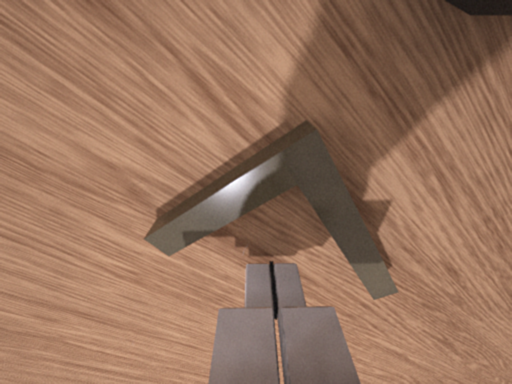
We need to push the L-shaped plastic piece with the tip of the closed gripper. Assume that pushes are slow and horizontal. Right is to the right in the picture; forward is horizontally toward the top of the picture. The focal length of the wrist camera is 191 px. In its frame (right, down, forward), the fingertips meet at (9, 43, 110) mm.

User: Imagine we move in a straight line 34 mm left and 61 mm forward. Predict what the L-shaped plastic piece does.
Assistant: It slides, and turns clockwise by about 25° (seen from above).
